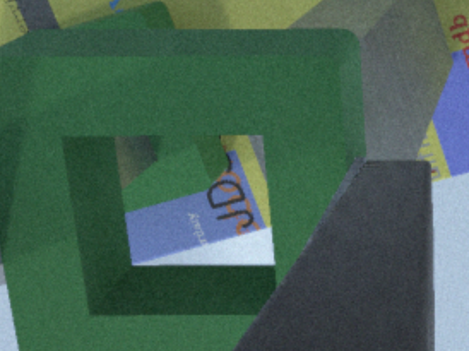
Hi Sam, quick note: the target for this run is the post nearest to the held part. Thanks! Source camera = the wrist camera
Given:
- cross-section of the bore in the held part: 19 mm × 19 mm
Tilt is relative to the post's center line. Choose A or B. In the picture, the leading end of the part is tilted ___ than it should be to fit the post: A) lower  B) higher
B

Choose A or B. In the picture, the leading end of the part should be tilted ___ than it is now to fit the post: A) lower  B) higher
A

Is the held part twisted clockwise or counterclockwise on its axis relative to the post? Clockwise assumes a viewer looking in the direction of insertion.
Clockwise

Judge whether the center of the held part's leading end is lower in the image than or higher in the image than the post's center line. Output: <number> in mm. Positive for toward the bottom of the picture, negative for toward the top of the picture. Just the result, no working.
+0.4

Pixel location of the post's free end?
x=319, y=125

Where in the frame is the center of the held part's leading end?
x=209, y=184

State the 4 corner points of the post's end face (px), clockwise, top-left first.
x=224, y=77, x=363, y=36, x=410, y=172, x=276, y=209

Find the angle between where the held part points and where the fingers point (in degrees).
2°

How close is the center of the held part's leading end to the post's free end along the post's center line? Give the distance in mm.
21.9 mm

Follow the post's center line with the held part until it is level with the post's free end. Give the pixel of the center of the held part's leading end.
x=262, y=127

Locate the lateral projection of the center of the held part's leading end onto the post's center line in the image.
x=276, y=181
